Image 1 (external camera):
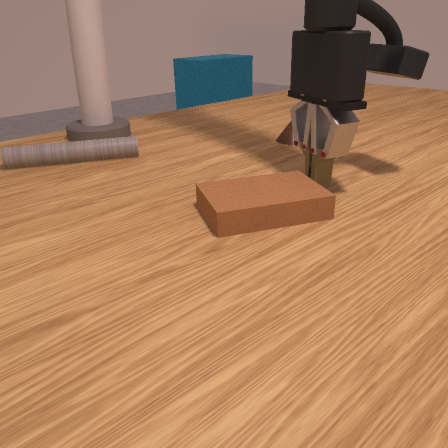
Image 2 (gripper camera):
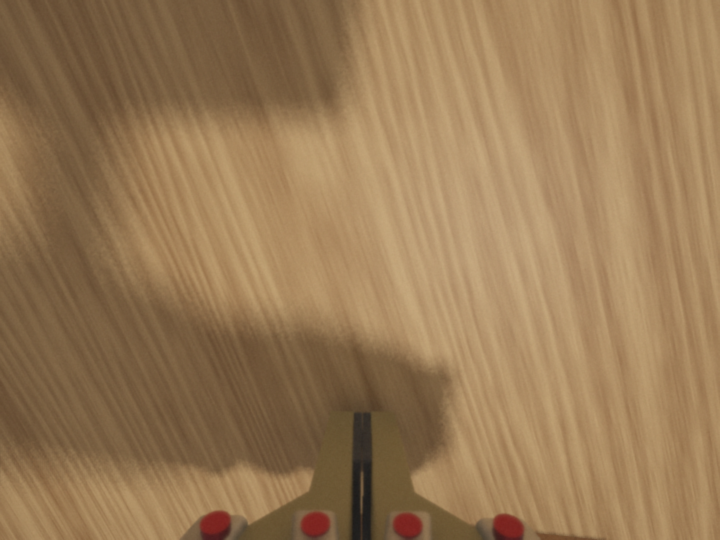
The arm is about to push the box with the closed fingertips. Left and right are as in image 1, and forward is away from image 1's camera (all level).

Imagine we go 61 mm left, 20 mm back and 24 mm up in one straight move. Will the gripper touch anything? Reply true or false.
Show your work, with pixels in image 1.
Path of the gripper's tip: (317, 183) to (255, 167)
Height above the table: 4 mm to 28 mm
After 13 mm, a finger hits the box at (297, 182).
Answer: true
